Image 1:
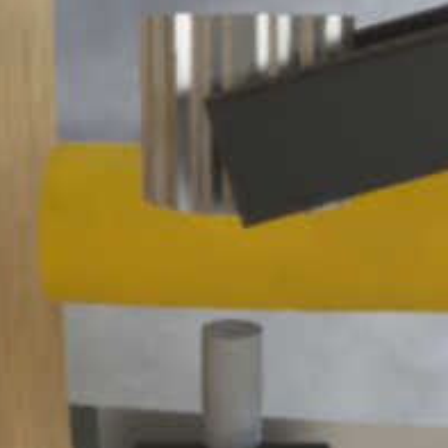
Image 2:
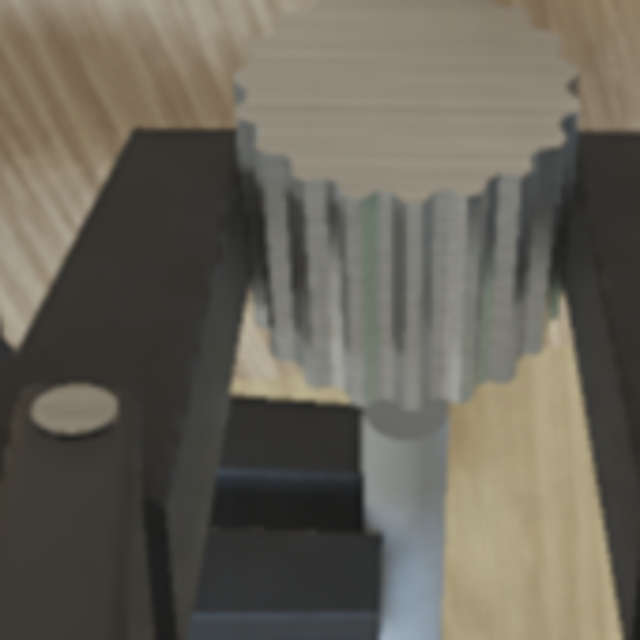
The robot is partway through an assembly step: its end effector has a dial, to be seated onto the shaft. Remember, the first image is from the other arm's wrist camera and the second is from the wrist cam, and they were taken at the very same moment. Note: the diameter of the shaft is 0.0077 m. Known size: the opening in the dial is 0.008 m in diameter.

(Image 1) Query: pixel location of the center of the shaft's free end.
(231, 328)
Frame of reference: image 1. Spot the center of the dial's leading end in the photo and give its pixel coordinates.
(247, 195)
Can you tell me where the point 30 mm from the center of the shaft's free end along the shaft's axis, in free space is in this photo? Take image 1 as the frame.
(231, 87)
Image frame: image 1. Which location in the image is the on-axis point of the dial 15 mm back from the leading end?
(247, 70)
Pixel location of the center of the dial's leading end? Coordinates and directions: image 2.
(405, 290)
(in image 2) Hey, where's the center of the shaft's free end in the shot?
(406, 406)
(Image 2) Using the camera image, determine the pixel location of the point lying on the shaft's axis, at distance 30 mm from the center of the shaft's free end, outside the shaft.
(407, 156)
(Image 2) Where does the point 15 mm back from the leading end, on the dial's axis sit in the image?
(406, 152)
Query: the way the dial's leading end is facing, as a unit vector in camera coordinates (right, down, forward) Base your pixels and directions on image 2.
[-0.01, 0.82, 0.58]
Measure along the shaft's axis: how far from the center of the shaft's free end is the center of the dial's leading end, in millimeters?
17.0 mm
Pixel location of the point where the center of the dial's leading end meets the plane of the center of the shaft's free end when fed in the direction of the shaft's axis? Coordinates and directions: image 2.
(405, 422)
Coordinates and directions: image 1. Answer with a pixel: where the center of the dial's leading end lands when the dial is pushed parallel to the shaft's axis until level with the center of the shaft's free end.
(246, 329)
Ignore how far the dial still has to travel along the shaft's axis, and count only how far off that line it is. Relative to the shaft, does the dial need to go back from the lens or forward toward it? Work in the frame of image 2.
Back from the lens, 1.8 mm.
